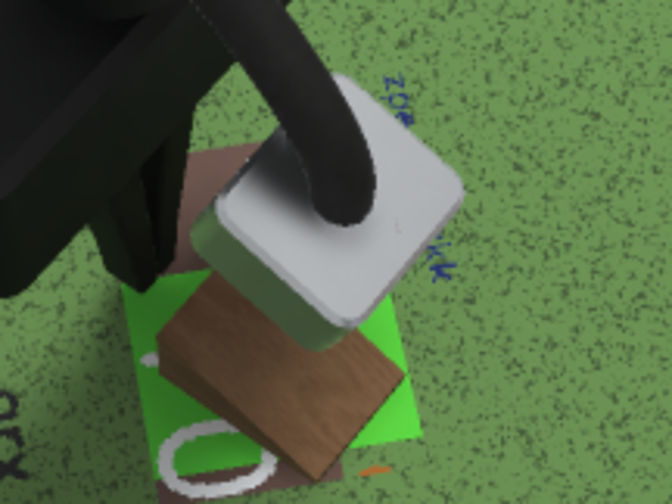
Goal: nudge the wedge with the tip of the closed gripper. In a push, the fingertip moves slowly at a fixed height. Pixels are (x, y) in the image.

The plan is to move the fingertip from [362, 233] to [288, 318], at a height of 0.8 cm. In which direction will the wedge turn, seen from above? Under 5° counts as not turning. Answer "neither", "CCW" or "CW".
neither
